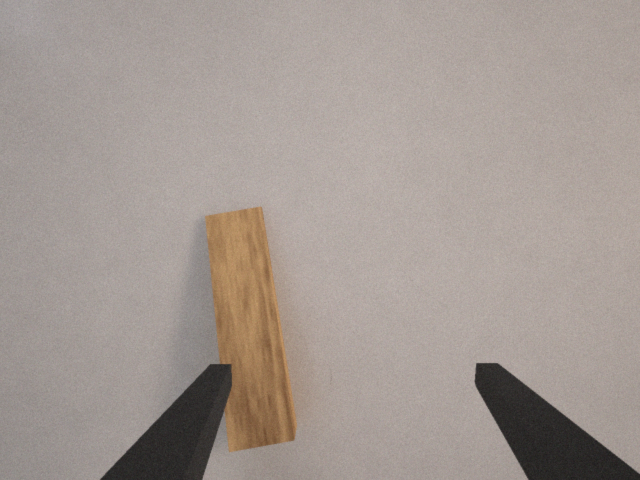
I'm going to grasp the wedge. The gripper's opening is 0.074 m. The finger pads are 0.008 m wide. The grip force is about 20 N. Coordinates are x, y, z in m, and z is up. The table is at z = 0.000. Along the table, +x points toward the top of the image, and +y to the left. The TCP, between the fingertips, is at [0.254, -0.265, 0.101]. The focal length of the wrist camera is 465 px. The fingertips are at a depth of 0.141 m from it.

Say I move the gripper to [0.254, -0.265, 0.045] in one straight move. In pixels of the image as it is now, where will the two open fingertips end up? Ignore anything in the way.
[256, 350] and [431, 350]

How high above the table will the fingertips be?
0.045 m

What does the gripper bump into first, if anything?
Nothing

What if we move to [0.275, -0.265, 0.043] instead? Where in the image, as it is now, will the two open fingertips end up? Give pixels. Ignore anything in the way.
[258, 299] and [429, 299]

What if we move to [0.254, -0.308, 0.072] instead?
[364, 360] and [566, 359]

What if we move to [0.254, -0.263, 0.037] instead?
[254, 348] and [422, 348]

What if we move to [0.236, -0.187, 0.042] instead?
[71, 392] and [246, 392]

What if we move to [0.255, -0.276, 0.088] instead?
[270, 362] and [495, 361]

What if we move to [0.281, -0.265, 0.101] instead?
[233, 282] and [471, 281]

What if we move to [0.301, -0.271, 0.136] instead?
[230, 196] and [540, 195]
